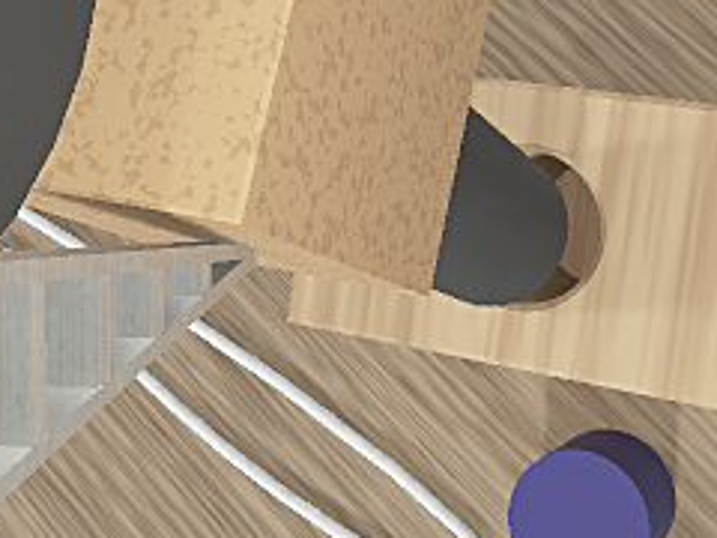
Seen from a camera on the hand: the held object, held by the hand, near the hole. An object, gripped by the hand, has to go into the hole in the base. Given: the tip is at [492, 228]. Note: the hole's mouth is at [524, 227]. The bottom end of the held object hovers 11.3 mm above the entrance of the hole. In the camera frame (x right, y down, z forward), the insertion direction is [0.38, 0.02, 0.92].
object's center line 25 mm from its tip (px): [452, 204]
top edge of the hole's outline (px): [518, 151]
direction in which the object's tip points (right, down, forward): [0.32, 0.22, 0.92]
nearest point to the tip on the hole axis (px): [505, 228]
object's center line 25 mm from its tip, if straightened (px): [444, 232]
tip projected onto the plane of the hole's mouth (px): [510, 227]
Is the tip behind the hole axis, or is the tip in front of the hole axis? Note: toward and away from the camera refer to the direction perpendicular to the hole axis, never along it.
behind
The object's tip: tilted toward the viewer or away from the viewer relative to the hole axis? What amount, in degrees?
away, 3.9°
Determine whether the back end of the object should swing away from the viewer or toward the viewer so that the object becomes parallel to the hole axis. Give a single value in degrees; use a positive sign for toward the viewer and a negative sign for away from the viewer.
-3.9
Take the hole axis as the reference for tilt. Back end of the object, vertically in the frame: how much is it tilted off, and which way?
11.2°, up
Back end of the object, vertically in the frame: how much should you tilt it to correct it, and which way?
11.2°, down
